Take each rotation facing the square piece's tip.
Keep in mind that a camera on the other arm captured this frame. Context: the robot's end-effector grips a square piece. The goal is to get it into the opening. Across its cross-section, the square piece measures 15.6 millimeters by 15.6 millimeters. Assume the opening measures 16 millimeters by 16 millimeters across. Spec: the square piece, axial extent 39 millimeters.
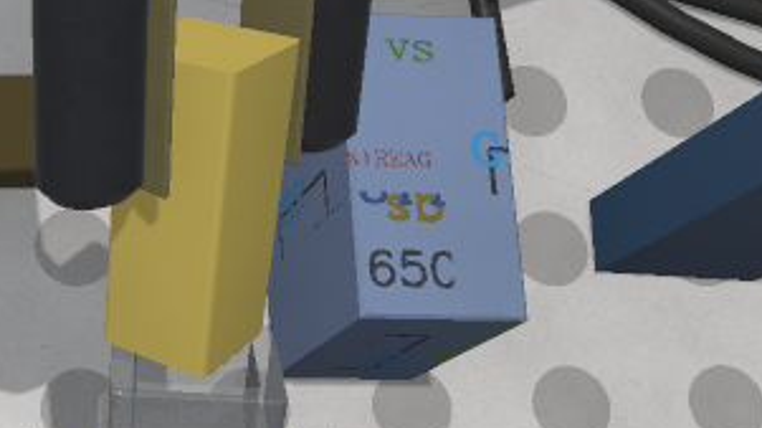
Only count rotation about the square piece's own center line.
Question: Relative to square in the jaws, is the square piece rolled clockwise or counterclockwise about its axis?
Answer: clockwise
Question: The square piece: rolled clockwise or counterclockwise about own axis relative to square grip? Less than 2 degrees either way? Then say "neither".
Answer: clockwise
